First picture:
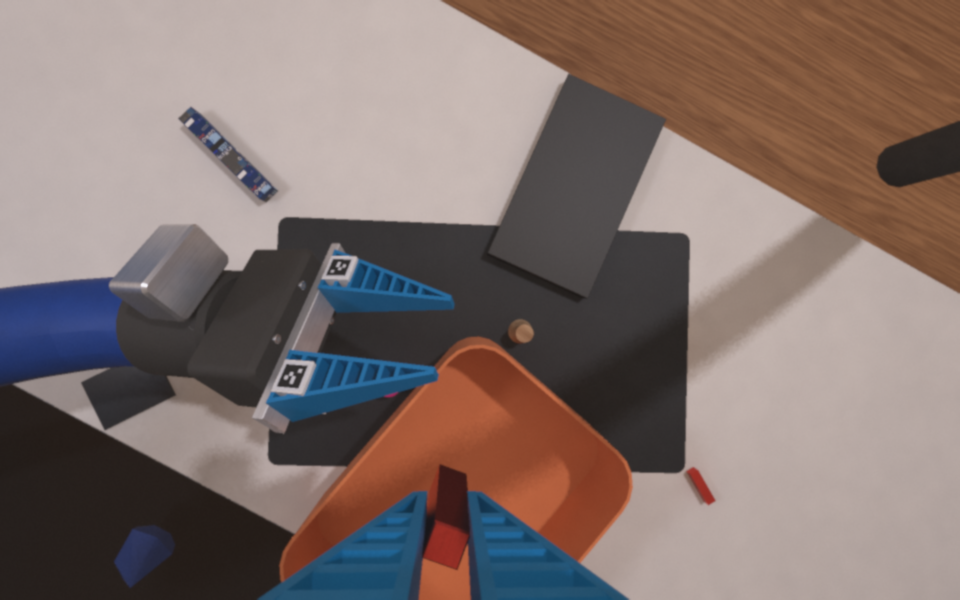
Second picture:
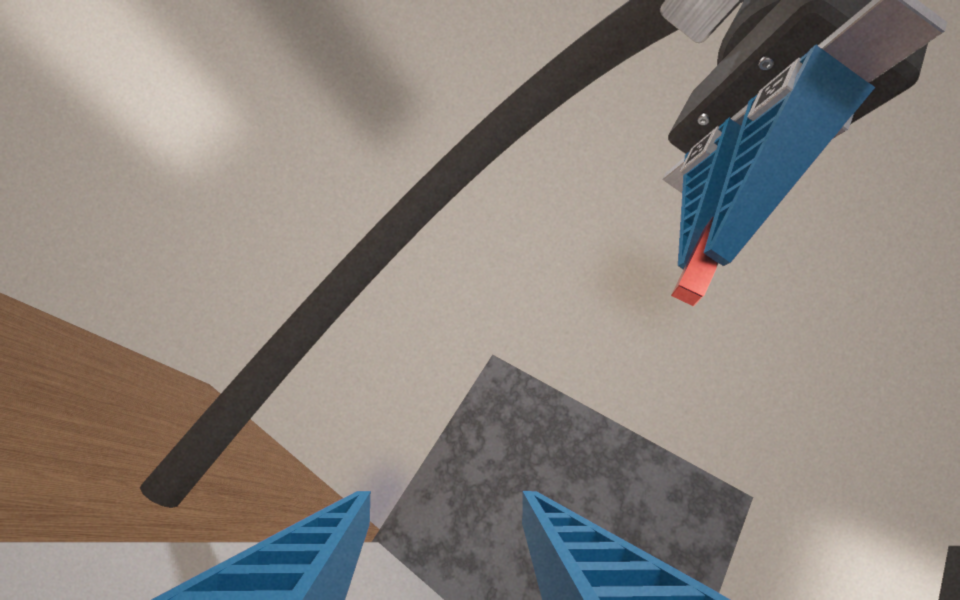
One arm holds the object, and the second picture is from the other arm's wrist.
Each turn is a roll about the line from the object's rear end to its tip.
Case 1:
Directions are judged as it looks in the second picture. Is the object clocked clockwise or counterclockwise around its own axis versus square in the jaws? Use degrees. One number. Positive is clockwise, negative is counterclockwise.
-19.4

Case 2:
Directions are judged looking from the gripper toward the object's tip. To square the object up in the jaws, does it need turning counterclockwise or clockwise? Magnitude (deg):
counterclockwise, 19.4 degrees

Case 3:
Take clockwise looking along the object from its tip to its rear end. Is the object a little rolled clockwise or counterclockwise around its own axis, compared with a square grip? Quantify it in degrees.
counterclockwise, 19.4 degrees
